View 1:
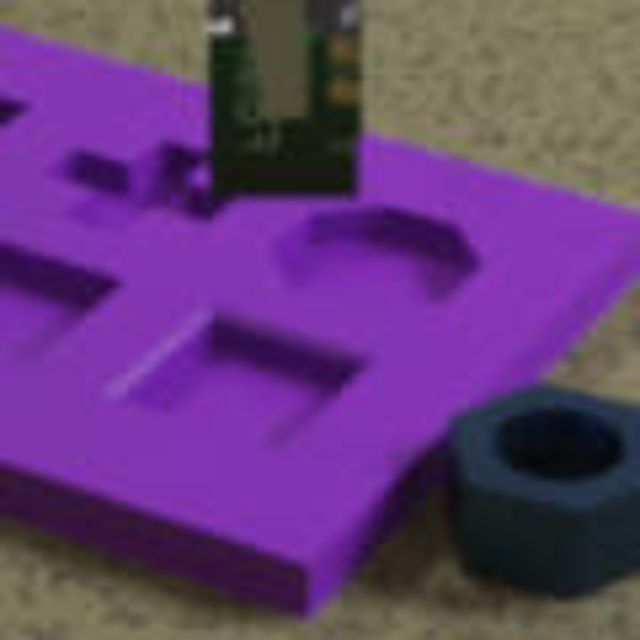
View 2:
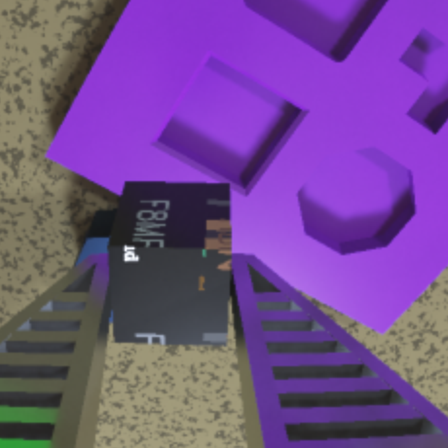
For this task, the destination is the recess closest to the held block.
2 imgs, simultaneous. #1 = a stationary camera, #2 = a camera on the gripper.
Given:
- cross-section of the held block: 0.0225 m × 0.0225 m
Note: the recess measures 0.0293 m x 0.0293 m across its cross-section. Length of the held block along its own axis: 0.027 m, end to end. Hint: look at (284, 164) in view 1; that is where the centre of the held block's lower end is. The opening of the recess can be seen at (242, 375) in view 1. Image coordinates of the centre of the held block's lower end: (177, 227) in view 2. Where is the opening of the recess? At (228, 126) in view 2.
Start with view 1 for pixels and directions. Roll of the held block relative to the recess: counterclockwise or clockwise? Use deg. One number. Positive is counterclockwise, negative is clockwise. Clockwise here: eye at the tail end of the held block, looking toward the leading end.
30
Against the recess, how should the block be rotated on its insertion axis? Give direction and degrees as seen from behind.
Clockwise 30°
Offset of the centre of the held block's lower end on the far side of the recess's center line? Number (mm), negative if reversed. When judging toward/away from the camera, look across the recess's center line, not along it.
-11.1
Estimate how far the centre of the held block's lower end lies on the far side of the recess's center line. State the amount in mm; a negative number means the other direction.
-11.1
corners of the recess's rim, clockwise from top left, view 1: (116, 391), (211, 310), (366, 359), (276, 444)
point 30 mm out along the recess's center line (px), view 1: (247, 212)
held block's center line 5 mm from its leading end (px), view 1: (284, 135)
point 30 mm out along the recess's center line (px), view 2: (229, 176)
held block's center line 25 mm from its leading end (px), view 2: (170, 292)
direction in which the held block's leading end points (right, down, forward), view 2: [0.06, -0.53, 0.85]
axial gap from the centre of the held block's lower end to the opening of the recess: 45.0 mm
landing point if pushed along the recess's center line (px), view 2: (187, 143)
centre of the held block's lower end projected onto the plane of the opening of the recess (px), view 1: (276, 413)
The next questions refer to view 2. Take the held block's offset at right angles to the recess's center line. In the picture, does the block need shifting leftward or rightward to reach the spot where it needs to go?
It needs shifting rightward.
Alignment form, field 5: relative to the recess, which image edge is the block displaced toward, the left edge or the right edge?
Left edge
